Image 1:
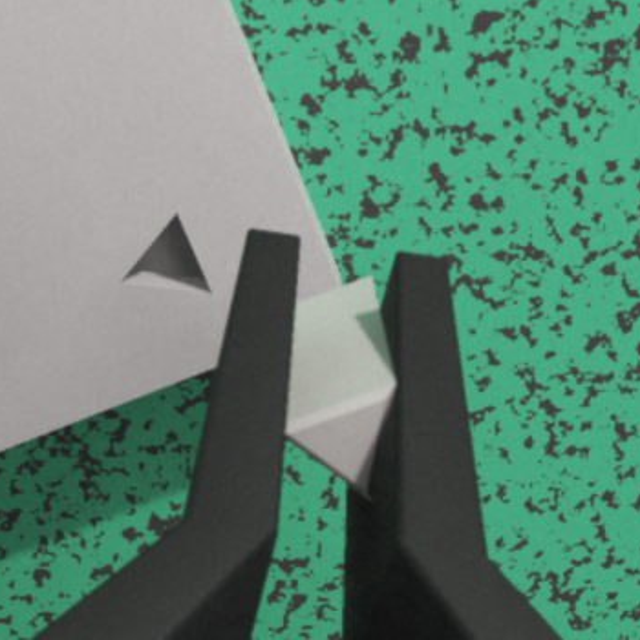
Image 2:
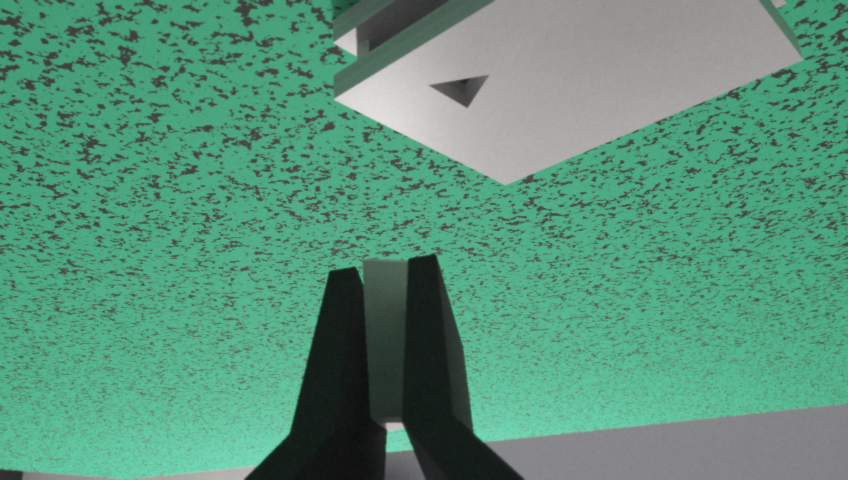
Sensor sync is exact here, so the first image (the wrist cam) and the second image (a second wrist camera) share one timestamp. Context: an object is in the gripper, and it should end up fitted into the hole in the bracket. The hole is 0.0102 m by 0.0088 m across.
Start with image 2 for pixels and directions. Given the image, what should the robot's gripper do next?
Roll the object 31° counterclockwise, as seen from its back end. Move the object 14 mm right and 8 mm closer to the camera. Then push it straight in.
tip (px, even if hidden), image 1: (331,318)
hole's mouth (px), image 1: (169,263)
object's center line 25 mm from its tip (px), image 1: (346,439)
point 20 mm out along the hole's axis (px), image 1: (163,327)
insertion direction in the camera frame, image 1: [-0.12, -0.27, 0.96]
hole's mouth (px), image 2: (461,89)
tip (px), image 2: (387,264)
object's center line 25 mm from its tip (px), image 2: (398,422)
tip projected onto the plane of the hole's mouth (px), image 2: (381,120)
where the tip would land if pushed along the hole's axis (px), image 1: (311,235)
